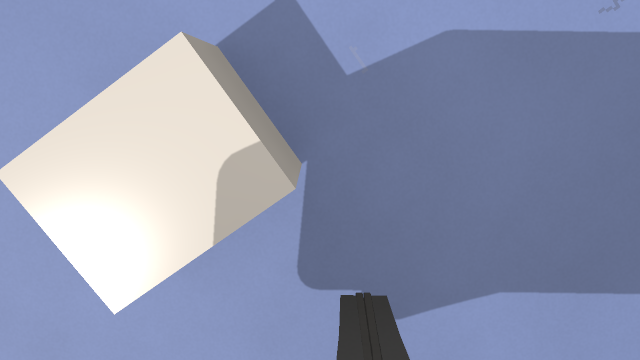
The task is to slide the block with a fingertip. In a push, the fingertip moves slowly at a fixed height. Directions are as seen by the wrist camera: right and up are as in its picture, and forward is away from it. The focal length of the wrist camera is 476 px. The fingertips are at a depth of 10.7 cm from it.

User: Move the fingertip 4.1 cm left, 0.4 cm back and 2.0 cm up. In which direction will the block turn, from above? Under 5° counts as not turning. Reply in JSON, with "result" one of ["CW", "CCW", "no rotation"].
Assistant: {"result": "CW"}

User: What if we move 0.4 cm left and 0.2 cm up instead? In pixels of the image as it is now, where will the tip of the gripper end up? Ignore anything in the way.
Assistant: (342, 311)

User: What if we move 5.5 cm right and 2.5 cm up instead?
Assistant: (603, 209)
